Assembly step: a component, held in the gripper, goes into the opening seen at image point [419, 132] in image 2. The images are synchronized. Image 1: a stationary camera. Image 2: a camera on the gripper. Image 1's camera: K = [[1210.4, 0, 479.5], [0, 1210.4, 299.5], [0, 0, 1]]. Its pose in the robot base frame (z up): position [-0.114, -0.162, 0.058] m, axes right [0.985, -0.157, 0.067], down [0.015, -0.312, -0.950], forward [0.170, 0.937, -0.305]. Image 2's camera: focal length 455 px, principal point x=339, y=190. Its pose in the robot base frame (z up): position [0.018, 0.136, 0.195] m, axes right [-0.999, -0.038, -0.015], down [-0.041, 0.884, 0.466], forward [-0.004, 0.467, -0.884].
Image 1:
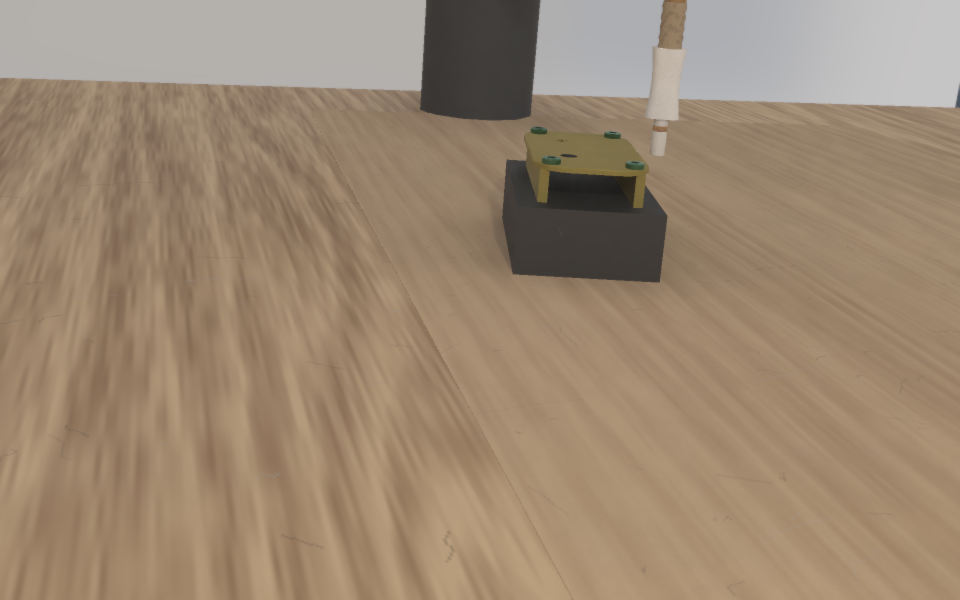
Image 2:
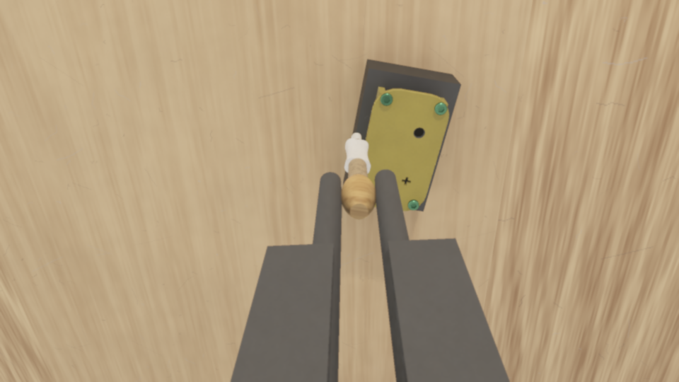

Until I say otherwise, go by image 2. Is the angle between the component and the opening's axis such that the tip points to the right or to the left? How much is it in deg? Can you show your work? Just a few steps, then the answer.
Tip at x=356, y=137
50 mm back along its center line: x=358, y=182
If it were straight, that would be at x=358, y=183
The difference has a component of 0.5 px to the left
At about 2.55 px/mm, that's 0.5 / 2.55 = 0.2 mm
Its rear end leans asin(0.2 / 50) = 0° that way
Answer: 0°
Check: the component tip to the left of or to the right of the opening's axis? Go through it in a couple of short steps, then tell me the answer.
Tip at x=356, y=137, opening at x=419, y=132
Gap along the axis ≈ 0.8 mm
Pushed straight in, it lands at x=356, y=136
Its miss has a component of 62.1 px to the left
Scale that way ≈ 2.06 px/mm
Offset = 62.1 / 2.06 = 30.1 mm
Answer: left
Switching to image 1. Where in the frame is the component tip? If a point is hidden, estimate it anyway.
x=656, y=154
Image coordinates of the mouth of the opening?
x=568, y=155
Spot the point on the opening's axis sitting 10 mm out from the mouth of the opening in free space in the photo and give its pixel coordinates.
x=571, y=124
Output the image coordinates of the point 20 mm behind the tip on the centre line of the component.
x=664, y=93
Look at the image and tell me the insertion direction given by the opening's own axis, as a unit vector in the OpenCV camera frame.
[-0.07, 0.95, 0.31]
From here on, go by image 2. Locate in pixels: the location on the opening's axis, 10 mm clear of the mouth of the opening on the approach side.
x=422, y=140
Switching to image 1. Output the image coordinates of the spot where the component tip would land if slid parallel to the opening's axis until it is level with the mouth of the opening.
x=656, y=157
